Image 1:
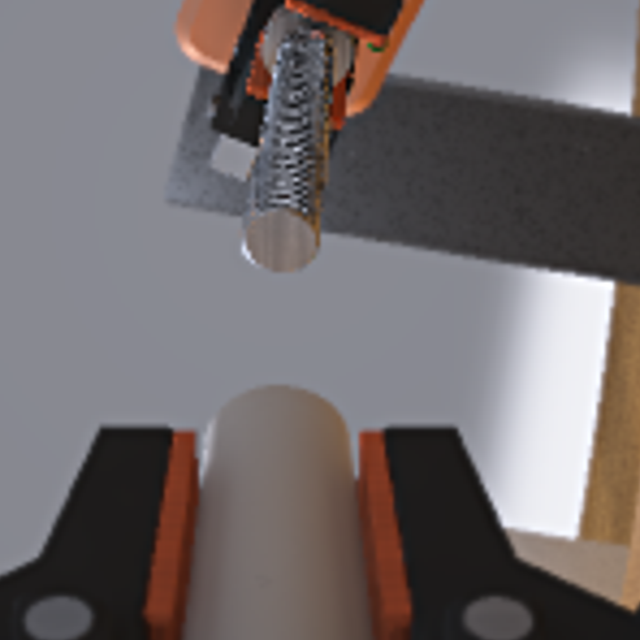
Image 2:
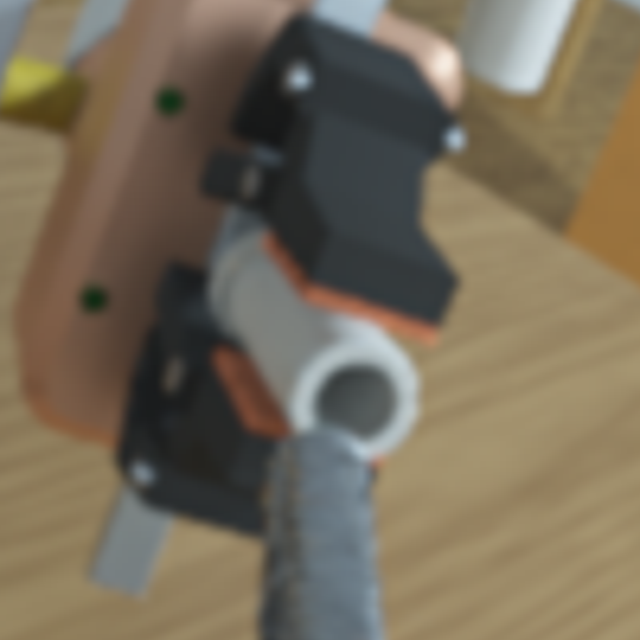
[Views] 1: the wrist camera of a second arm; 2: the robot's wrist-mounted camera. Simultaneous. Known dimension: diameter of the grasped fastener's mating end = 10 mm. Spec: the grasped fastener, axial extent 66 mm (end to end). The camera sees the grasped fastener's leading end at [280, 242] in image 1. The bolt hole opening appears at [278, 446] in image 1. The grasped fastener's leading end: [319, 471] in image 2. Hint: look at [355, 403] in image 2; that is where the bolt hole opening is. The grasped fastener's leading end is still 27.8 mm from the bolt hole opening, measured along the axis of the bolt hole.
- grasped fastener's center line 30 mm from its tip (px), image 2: [319, 621]
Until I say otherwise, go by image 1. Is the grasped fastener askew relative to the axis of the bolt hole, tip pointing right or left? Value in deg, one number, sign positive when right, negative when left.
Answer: -4.6
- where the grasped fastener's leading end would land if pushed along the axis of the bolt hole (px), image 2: [263, 376]
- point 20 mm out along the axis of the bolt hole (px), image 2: [403, 471]
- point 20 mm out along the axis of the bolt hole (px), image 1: [278, 355]
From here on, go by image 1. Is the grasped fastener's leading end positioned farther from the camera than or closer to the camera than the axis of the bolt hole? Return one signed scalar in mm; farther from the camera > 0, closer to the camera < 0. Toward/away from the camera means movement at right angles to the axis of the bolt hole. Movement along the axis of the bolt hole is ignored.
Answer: -11.5
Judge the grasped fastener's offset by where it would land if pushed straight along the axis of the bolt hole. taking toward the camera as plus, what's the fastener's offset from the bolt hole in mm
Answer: +11.5 mm
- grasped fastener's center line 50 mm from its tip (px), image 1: [304, 73]
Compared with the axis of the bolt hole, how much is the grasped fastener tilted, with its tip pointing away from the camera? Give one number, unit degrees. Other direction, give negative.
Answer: +12.0
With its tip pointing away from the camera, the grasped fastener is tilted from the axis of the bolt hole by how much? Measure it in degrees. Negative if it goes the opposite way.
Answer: +12.0
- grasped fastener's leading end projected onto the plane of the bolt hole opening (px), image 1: [280, 347]
